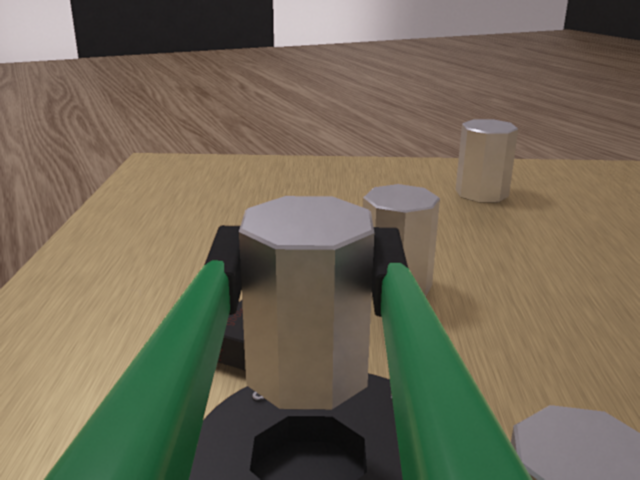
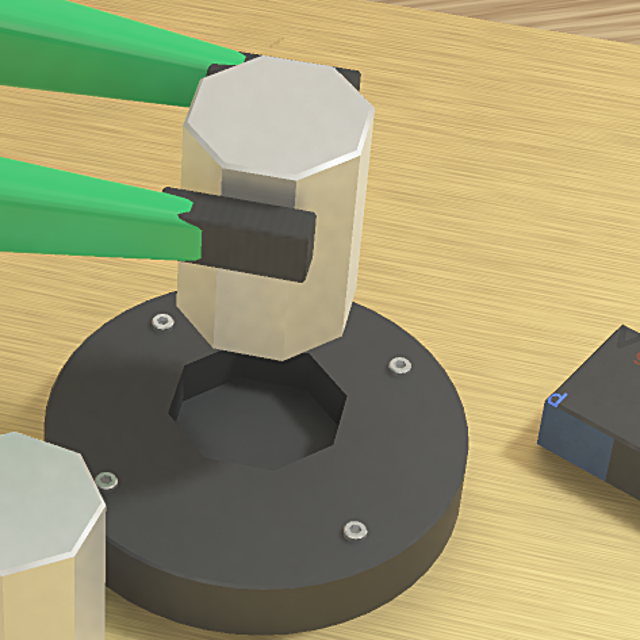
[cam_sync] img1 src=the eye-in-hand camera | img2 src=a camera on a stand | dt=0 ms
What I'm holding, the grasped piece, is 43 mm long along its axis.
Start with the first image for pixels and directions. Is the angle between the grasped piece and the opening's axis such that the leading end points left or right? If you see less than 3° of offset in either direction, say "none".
none
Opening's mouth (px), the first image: (308, 453)
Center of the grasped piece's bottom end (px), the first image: (307, 373)
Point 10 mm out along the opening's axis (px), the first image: (308, 424)
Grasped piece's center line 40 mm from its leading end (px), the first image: (307, 228)
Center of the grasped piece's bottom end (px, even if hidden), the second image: (266, 299)
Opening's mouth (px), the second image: (257, 404)
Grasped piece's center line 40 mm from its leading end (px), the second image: (278, 125)
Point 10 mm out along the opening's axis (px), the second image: (260, 366)
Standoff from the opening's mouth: 26 mm
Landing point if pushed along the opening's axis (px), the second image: (258, 403)
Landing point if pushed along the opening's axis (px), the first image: (307, 453)

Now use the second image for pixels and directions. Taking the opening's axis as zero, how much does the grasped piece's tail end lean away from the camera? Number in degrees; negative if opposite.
0
